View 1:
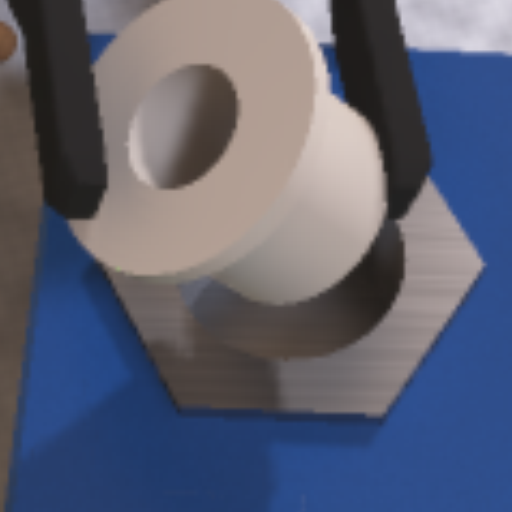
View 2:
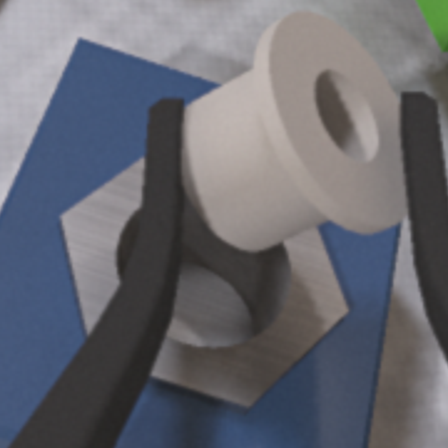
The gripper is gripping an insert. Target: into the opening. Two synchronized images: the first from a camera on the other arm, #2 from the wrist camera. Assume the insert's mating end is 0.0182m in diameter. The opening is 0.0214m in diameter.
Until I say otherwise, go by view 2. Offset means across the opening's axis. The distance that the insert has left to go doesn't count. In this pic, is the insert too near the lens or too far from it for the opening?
Too far
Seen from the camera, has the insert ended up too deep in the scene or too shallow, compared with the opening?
Too deep
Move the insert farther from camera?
No
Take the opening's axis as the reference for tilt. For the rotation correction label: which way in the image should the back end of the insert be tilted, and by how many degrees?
Left, 32°
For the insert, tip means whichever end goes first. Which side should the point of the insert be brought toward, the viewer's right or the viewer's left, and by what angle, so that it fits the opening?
The viewer's right, 32°
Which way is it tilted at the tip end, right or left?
left
